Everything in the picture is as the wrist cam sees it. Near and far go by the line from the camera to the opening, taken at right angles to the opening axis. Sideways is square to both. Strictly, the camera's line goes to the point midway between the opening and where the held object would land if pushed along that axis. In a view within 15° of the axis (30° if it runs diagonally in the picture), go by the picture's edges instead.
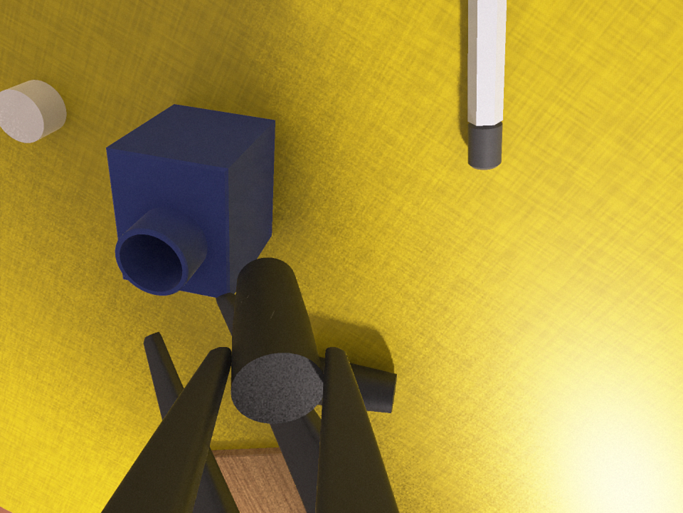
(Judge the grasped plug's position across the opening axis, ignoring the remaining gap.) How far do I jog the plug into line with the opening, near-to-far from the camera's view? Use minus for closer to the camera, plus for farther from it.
+21 mm

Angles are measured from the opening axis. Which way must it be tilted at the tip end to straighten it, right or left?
right

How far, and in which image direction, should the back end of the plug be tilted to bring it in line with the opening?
17° to the left

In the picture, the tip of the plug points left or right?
left

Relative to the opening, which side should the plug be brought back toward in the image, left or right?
Left
